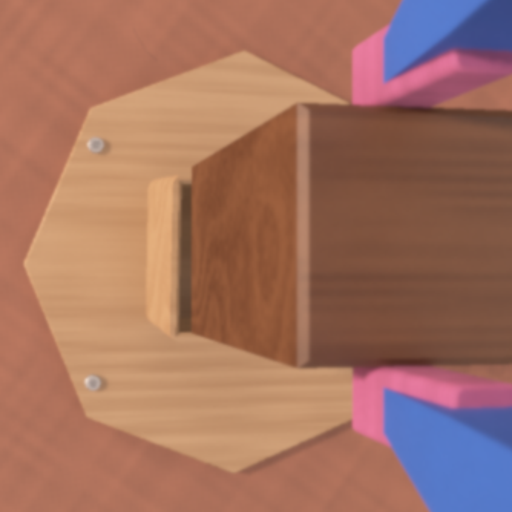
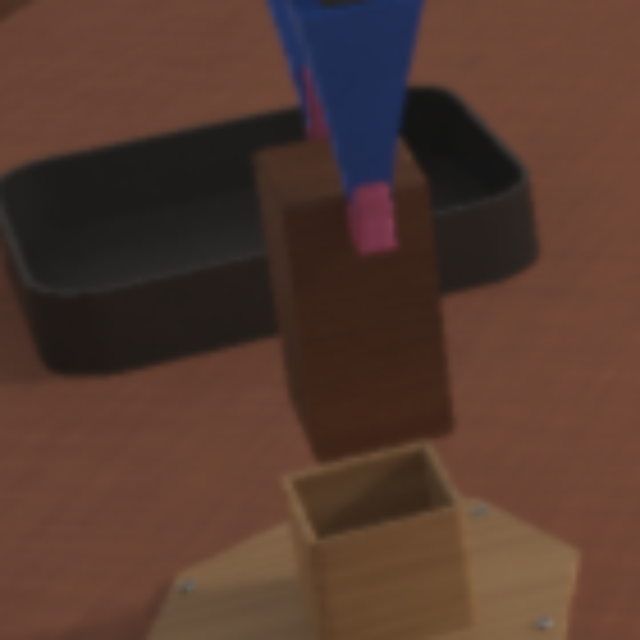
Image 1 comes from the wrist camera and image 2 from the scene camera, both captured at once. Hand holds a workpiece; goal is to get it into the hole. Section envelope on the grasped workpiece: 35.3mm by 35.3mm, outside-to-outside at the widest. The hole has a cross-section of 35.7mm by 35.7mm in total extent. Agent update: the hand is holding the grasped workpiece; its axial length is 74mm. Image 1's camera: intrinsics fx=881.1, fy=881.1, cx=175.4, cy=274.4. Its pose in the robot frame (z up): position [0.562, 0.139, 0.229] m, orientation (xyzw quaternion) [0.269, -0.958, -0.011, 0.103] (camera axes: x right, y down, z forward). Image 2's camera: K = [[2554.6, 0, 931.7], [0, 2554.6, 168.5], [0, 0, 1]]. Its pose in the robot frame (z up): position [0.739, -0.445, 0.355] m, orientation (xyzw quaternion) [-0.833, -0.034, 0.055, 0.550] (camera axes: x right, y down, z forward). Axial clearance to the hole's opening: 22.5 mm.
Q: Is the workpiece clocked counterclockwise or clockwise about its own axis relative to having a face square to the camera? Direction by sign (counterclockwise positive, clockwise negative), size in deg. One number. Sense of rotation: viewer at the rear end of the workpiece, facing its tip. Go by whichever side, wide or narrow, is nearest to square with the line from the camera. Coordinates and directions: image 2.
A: 9

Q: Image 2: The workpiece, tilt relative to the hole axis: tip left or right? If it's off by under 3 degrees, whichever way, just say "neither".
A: neither

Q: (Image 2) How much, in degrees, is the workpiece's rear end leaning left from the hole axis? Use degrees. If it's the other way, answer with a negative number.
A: -1

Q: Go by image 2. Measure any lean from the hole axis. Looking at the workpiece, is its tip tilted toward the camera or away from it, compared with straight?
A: away

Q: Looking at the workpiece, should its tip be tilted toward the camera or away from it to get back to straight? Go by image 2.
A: toward

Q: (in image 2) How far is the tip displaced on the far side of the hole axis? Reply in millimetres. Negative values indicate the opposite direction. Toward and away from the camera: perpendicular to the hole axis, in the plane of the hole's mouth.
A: -2.8
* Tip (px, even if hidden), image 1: [270, 250]
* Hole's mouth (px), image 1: [252, 259]
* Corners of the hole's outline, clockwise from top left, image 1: [182, 183], [325, 187], [320, 332], [179, 333]
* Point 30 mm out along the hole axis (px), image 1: [292, 268]
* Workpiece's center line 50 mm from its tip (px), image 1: [358, 242]
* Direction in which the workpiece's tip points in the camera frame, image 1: [-0.18, 0.00, 0.98]
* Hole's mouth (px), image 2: [370, 491]
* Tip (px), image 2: [371, 418]
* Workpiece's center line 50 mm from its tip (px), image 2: [349, 248]
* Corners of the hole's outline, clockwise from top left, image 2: [289, 477], [421, 445], [453, 504], [316, 539]
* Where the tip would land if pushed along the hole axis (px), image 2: [383, 493]
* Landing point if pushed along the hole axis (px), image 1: [242, 246]

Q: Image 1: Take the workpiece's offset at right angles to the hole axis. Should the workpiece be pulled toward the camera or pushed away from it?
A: pushed

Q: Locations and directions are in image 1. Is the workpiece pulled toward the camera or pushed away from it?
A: pulled
